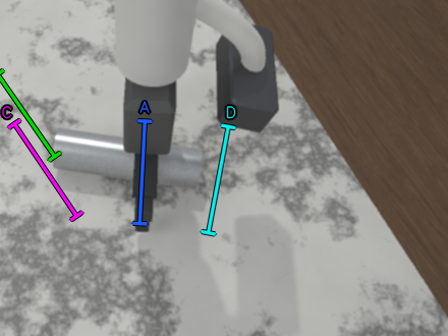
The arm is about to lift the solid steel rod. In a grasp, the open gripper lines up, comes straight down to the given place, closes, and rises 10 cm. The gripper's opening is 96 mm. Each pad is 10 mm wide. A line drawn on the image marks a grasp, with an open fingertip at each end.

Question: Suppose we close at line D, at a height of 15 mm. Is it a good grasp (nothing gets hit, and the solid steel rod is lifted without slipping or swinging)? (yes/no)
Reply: no
